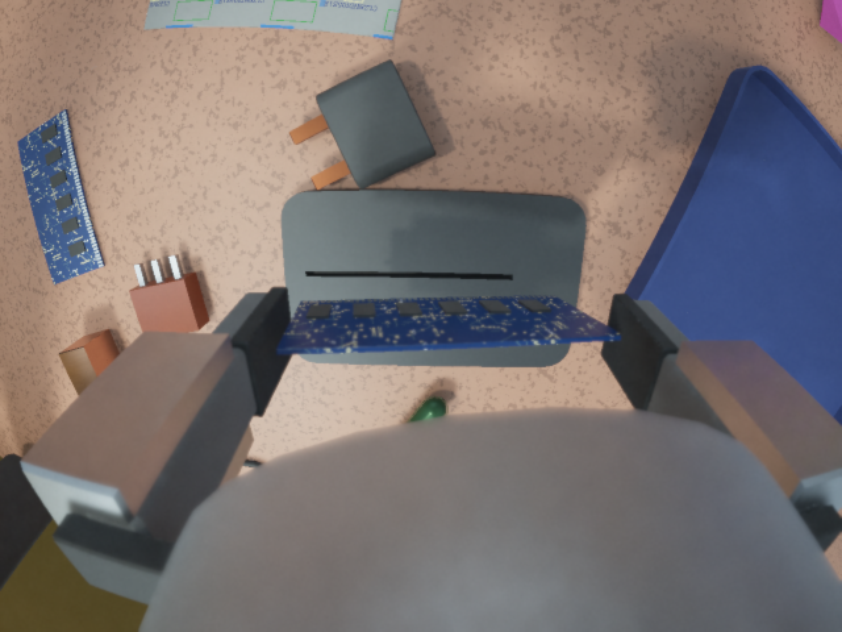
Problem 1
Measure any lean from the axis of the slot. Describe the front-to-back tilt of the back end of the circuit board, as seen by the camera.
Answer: Leaning toward the camera

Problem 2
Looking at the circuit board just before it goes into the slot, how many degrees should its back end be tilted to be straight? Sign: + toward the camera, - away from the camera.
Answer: -6°

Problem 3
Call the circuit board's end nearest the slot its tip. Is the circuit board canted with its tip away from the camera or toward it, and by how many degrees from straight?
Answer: Tip away from the camera, 6°

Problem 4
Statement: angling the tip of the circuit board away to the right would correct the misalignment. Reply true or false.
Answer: true

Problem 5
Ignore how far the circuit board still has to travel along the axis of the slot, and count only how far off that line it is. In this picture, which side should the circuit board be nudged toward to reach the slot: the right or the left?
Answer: It should be nudged toward the left.

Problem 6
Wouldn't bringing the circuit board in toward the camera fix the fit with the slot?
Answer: No
